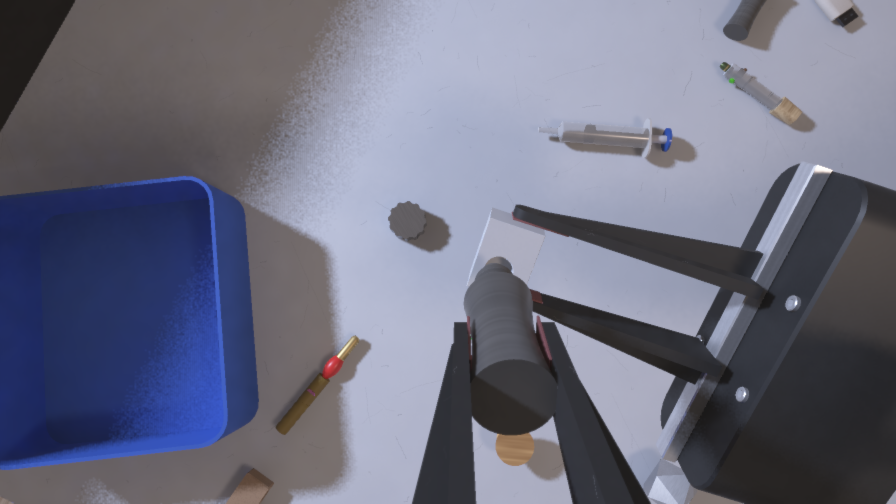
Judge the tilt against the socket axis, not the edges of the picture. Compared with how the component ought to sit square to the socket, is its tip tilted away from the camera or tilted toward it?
Toward it
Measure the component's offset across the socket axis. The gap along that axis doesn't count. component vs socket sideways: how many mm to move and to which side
2 mm, right
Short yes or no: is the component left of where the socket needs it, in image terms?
Yes
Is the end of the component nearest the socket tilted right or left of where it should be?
left
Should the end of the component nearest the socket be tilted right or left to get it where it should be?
right
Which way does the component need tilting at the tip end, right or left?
Right
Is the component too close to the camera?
Yes.
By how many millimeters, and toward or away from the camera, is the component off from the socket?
2 mm toward the camera.
